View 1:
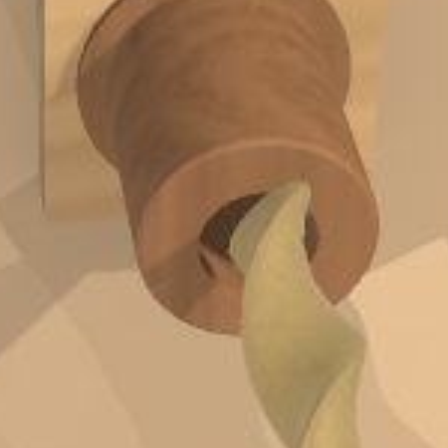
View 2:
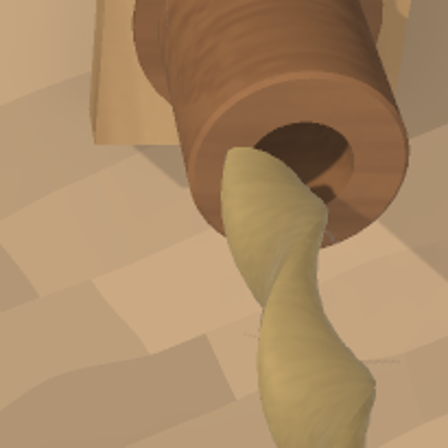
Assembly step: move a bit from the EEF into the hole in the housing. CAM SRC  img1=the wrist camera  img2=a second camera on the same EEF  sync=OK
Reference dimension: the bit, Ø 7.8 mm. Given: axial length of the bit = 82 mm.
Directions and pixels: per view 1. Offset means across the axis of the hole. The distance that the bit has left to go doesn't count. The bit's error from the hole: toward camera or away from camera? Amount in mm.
Toward camera, 3 mm.
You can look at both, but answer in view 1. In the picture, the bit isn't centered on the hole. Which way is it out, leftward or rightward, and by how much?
Rightward, 1 mm
